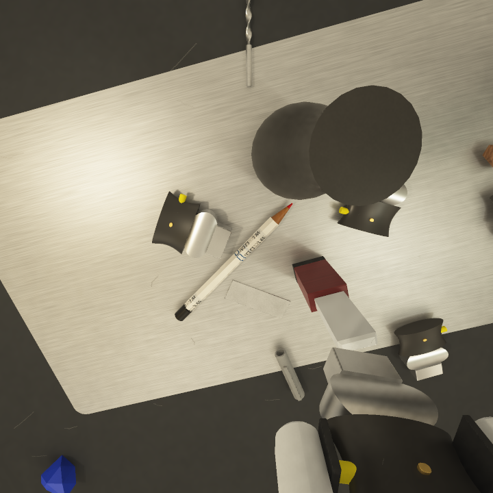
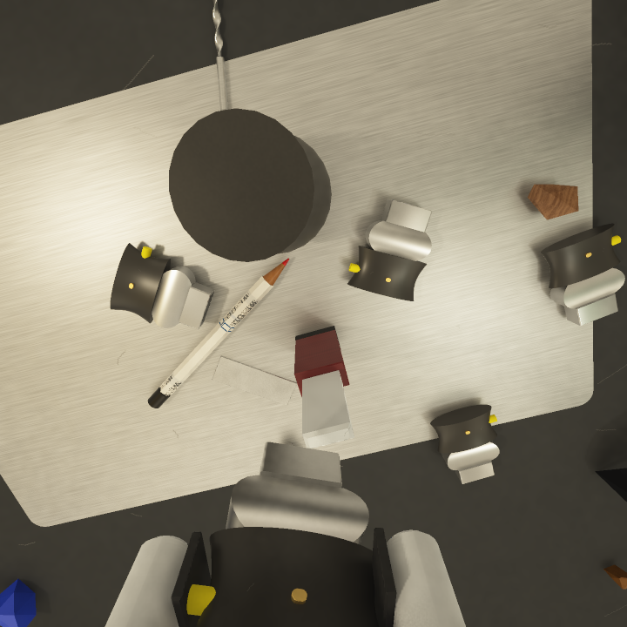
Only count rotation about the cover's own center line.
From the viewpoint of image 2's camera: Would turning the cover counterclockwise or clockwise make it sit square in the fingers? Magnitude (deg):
13° counterclockwise
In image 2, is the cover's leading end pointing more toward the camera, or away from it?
Away
